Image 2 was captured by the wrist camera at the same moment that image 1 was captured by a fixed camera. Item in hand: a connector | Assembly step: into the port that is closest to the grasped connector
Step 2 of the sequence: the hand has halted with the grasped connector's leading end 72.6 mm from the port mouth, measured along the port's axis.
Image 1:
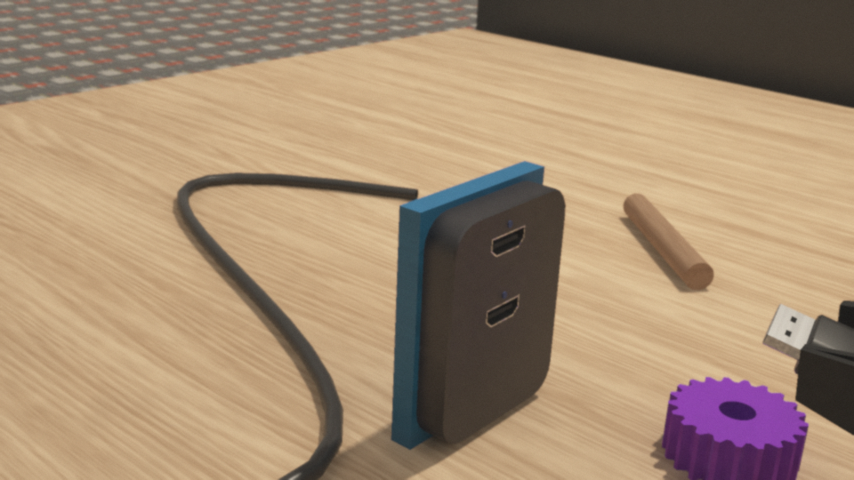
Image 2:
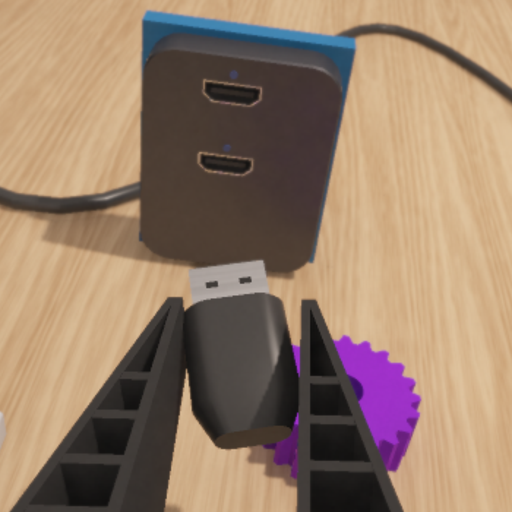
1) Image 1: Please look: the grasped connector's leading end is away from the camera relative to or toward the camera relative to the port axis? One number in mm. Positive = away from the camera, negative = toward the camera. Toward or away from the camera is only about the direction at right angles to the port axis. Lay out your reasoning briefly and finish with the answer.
Image 1: tip at (769, 325), port at (508, 242)
Image 2: tip at (226, 270), port at (232, 93)
Let g be the gap along the axis, d the offset away from image 1's camera, and s the offset downward in image 1
s ≈ -1.3 mm
In image 1 it looks 64.8 mm out along the axis: 0.85 g + 0.52 d = 64.8
In image 2 it looks 5.7 mm across the axis (right is positive): 0.94 d - 0.34 s = 5.7
Solving: g = 72.8 mm, d = 5.6 mm
Answer: 5.6
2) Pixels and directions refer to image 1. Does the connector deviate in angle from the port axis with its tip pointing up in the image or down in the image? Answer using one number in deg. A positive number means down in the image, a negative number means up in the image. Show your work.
Tip at (769, 325)
10 mm back along its center line: (810, 344)
If it were straight, that would be at (811, 339)
The difference has a component of 5.1 px down in the image
At about 4.3 px/mm, that's 5.1 / 4.3 = 1.2 mm
Its back end leans asin(1.2 / 10) = 7° that way, so its tip points up in the image
Answer: -7
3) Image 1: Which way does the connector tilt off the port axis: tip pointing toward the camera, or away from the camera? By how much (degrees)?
Toward, 19°
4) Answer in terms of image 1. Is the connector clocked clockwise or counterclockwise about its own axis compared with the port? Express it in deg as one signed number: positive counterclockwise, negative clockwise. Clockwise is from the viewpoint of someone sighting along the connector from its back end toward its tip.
8
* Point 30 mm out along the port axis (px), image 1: (602, 274)
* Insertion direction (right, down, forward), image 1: [-0.77, -0.28, 0.58]
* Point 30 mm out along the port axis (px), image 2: (220, 150)
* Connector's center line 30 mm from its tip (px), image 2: (249, 415)
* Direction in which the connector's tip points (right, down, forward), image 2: [-0.16, -0.81, 0.56]
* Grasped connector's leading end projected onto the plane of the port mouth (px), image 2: (252, 101)
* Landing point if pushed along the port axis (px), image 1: (519, 241)
